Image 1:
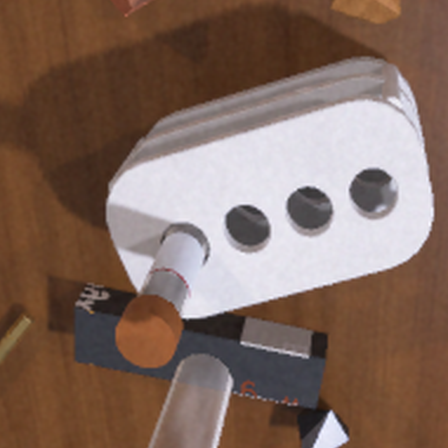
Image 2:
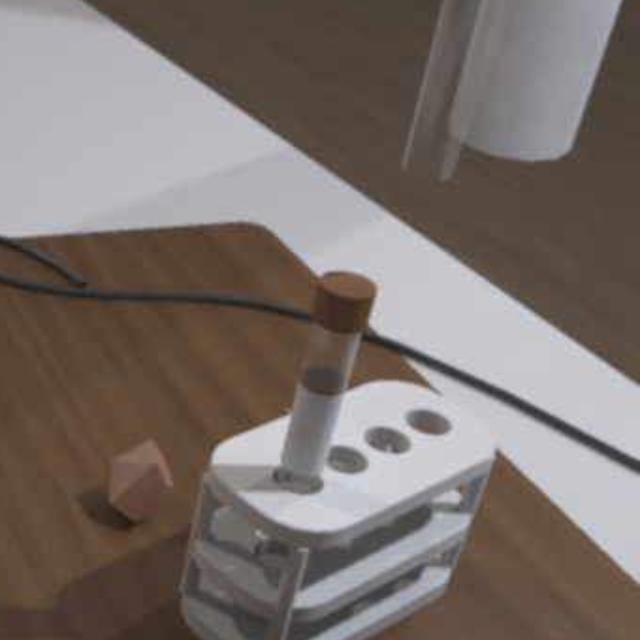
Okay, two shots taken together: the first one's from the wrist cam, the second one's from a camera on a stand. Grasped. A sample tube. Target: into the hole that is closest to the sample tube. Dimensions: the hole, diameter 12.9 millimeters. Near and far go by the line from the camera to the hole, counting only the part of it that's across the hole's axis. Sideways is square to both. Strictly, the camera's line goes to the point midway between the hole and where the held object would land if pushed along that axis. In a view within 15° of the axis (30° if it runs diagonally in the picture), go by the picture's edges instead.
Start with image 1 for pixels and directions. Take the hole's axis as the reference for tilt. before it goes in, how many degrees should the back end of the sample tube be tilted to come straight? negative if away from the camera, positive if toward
-2°
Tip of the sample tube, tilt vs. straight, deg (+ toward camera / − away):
-2°
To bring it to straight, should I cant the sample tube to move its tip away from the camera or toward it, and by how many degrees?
Tip toward the camera, 2°
